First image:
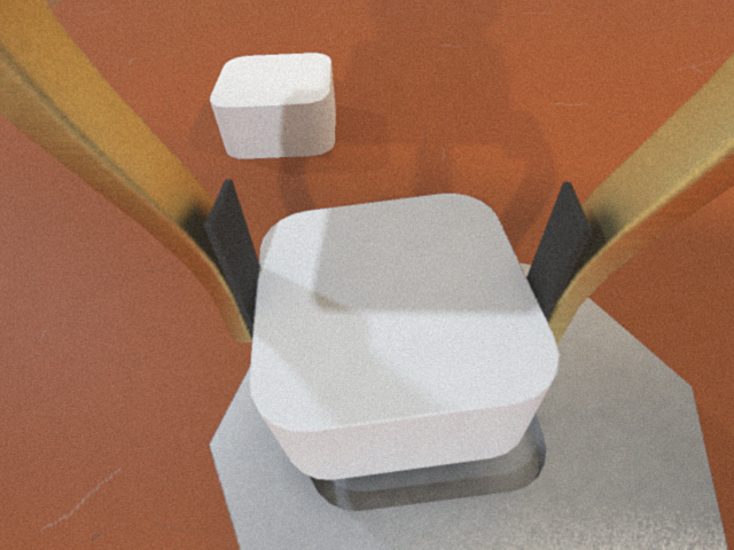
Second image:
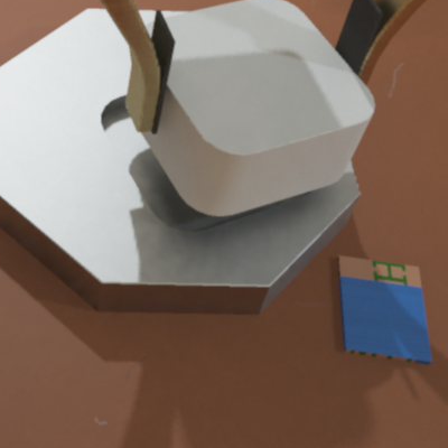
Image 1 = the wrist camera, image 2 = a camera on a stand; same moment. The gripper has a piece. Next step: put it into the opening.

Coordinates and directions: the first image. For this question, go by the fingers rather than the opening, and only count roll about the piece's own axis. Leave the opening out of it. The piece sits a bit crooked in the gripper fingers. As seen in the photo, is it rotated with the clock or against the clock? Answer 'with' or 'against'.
against
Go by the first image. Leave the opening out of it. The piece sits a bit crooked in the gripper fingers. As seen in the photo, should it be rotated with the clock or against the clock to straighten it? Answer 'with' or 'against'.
with
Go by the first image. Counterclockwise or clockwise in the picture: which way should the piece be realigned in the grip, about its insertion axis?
clockwise
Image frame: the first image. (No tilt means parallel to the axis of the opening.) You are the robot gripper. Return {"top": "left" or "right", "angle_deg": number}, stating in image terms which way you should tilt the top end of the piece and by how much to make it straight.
{"top": "right", "angle_deg": 3}
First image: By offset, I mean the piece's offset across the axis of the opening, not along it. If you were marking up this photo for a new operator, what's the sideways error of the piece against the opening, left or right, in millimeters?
Left, 5.8 mm
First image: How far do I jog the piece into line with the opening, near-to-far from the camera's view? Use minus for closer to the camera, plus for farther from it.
-2.9 mm
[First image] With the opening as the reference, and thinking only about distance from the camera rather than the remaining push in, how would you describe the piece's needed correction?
Closer to the camera
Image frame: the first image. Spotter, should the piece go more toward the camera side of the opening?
Yes
